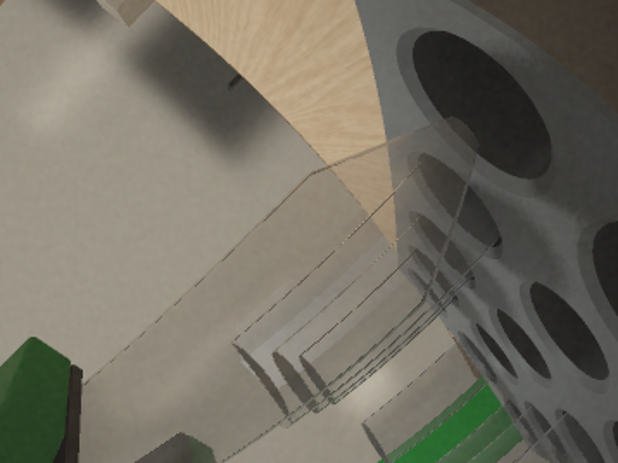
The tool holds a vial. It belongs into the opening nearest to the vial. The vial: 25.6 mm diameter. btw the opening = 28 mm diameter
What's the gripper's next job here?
It's lined up and straight, so slide it straight in.
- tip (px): [463, 133]
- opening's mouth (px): [473, 115]
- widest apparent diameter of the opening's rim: 186 px
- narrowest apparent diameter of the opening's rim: 81 px
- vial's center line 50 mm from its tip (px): [235, 356]
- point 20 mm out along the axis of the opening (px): [393, 203]
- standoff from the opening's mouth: 3.3 mm
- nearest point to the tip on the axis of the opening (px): [461, 129]
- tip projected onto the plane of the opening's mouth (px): [474, 119]
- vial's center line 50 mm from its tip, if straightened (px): [233, 354]
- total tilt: 1°
